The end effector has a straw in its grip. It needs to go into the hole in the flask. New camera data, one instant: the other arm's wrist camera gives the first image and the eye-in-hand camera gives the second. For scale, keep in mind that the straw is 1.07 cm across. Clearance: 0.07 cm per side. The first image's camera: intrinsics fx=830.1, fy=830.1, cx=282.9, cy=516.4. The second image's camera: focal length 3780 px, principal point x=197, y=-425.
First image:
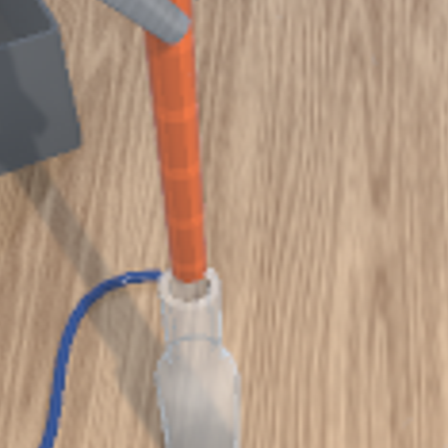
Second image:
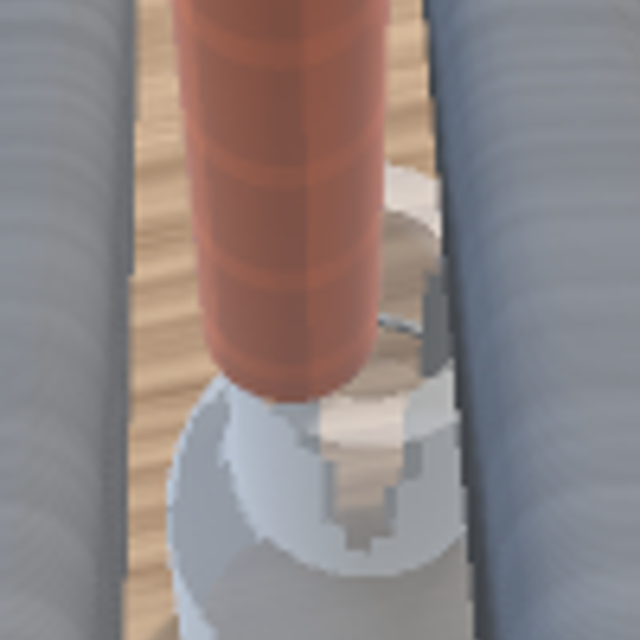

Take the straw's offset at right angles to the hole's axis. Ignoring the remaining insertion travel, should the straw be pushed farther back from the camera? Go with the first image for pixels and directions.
No.
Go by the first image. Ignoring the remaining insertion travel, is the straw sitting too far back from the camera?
Yes.
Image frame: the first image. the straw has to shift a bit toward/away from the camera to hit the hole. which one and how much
toward, 5 mm
